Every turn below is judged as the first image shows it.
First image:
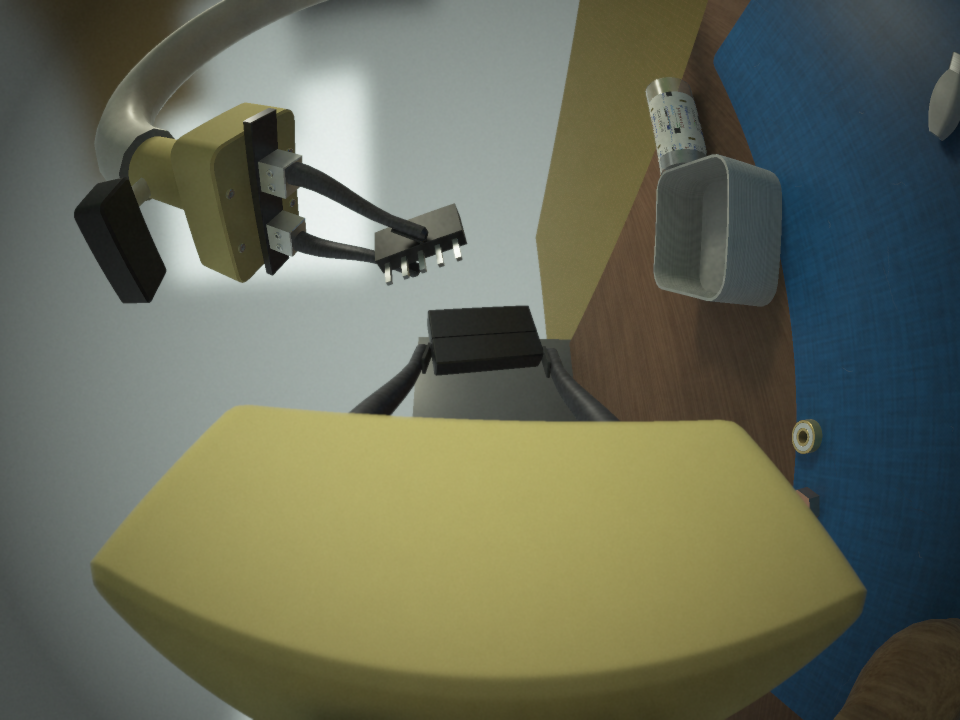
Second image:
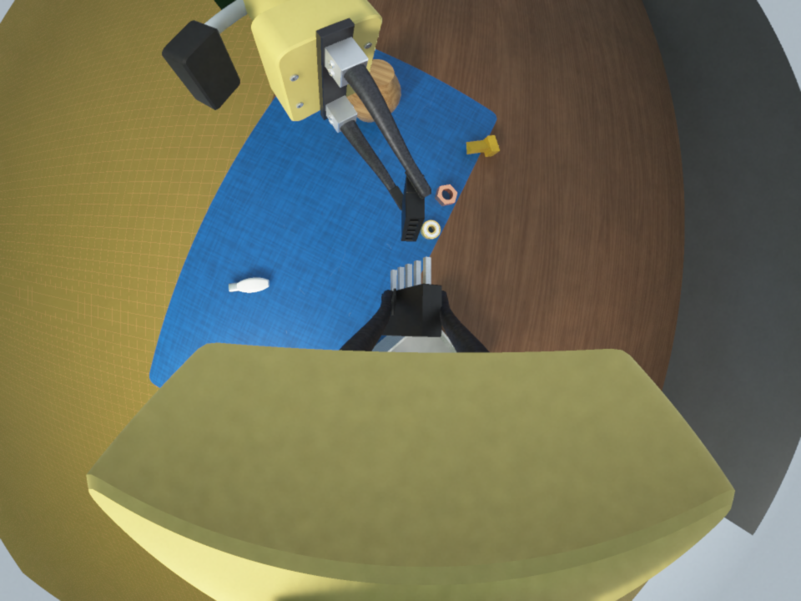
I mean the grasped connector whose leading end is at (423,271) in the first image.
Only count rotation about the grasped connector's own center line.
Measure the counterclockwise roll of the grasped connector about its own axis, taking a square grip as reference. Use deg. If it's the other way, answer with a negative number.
29
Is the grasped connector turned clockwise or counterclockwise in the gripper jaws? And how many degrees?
counterclockwise, 29°
